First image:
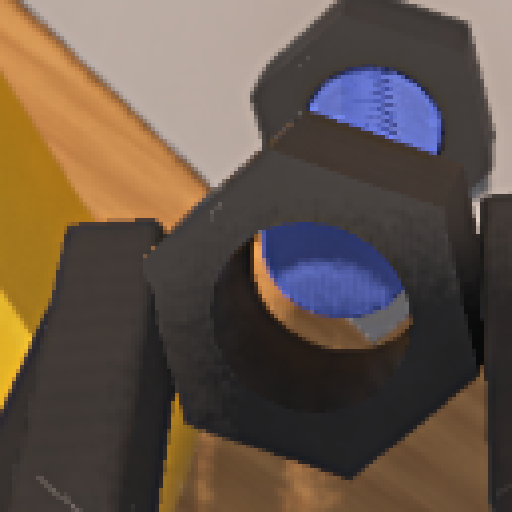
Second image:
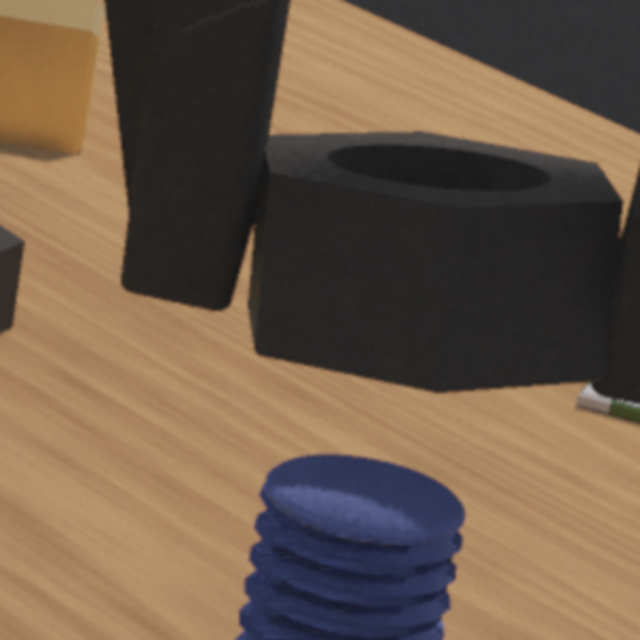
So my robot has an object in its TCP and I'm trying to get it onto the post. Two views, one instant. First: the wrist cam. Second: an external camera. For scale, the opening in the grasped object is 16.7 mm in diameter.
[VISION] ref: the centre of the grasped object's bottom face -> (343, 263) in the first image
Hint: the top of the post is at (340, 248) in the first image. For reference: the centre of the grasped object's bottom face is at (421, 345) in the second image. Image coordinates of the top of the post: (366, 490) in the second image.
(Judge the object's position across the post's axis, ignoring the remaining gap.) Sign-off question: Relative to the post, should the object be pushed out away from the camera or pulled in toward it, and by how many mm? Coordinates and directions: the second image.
In toward the camera, 3.1 mm

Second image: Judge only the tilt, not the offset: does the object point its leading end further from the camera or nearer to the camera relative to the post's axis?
Nearer

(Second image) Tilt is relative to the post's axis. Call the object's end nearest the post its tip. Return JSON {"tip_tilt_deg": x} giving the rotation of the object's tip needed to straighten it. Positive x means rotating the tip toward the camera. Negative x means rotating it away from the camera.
{"tip_tilt_deg": -5}

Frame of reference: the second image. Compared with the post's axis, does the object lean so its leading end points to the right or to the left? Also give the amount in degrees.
Right, 5 degrees

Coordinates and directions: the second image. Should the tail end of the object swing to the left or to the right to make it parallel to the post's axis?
Right

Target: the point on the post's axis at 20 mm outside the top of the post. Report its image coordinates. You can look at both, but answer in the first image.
(313, 341)

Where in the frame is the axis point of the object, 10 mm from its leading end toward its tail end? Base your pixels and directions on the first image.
(319, 303)

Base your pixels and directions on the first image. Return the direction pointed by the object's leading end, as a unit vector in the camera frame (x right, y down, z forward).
[0.06, -0.23, 0.97]

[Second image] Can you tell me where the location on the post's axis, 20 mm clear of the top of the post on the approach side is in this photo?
(413, 240)

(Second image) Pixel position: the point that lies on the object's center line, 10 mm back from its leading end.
(434, 214)

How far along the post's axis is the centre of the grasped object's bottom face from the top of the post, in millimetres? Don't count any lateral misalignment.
11.1 mm

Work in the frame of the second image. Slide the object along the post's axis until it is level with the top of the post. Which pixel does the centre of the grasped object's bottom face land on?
(395, 481)

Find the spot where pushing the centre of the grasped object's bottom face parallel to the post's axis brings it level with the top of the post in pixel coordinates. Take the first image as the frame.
(356, 216)

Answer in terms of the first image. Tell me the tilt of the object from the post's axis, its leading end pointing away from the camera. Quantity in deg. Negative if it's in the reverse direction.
3

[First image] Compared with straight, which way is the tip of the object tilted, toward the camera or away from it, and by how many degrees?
Away from the camera, 3°
